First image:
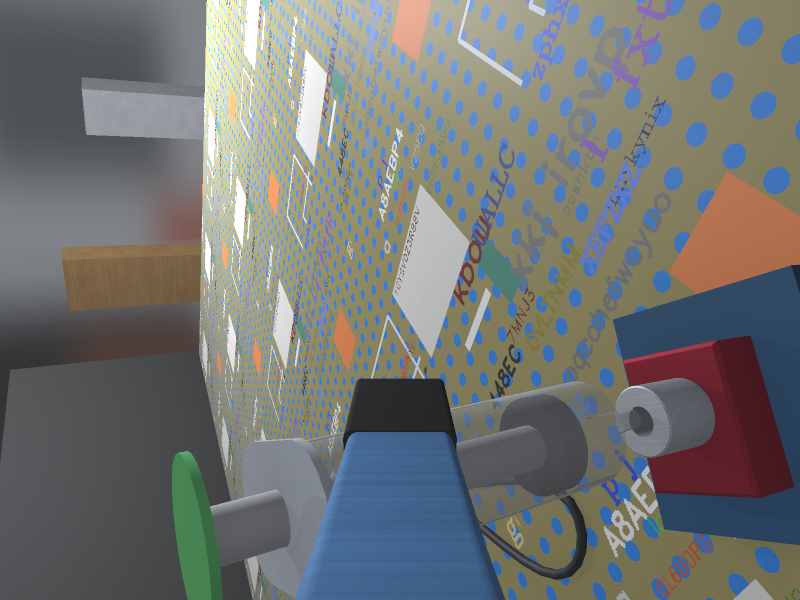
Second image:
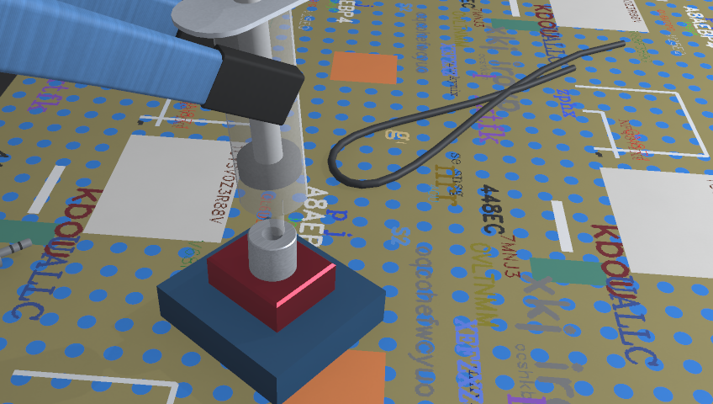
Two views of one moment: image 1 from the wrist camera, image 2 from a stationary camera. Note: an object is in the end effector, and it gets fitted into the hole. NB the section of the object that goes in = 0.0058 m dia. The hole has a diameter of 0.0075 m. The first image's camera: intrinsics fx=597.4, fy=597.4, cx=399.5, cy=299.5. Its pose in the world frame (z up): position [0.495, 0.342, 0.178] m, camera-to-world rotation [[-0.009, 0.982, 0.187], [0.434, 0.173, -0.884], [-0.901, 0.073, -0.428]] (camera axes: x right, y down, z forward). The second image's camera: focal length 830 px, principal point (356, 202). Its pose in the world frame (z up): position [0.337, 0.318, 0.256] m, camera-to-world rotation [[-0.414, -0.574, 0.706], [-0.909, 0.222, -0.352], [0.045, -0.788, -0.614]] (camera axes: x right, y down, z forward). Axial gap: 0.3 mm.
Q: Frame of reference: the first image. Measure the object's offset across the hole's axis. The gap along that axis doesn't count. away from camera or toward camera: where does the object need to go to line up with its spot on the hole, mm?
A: toward camera, 1.8 mm
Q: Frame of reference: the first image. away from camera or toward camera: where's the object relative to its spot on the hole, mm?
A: away from camera, 1.8 mm
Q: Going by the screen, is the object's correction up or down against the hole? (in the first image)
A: The correction is down on the screen.
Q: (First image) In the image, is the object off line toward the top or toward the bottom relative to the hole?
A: Toward the top
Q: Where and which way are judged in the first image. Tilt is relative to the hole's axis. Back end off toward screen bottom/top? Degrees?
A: Toward screen bottom, 2°
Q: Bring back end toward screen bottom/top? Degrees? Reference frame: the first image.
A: Toward screen top, 2°
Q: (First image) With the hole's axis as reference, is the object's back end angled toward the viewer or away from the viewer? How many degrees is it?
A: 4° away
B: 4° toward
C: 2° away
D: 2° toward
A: B
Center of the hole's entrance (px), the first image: (640, 421)
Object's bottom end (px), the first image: (633, 418)
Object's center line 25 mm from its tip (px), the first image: (559, 439)
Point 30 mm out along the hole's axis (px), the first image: (542, 443)
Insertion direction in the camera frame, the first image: [0.90, -0.07, 0.43]
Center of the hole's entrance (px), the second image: (272, 233)
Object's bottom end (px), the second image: (278, 231)
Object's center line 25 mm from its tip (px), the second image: (271, 176)
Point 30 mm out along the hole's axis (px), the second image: (270, 164)
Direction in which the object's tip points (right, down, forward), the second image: [0.03, 0.77, 0.64]
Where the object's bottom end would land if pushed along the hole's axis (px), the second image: (278, 232)
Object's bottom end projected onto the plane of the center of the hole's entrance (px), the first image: (634, 418)
